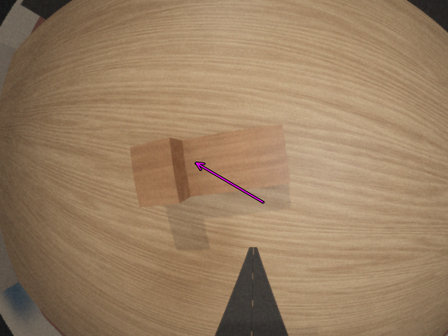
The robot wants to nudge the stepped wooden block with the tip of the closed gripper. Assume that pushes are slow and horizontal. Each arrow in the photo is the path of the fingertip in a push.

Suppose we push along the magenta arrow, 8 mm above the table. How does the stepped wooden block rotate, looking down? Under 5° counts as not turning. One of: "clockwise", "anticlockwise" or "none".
anticlockwise
